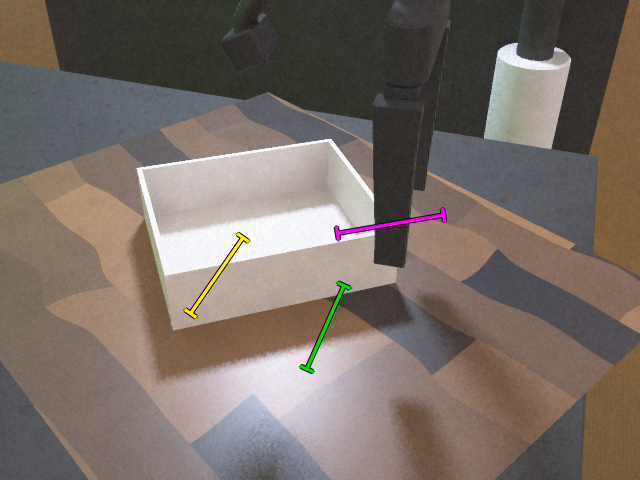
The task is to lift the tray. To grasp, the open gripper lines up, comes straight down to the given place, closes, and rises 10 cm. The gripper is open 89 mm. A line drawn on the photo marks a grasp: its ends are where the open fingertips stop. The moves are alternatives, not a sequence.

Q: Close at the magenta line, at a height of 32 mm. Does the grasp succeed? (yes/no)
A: yes

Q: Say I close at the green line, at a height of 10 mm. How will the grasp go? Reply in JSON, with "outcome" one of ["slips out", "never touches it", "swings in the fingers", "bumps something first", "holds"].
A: {"outcome": "bumps something first"}

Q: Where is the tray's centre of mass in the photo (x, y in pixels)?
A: [261, 231]
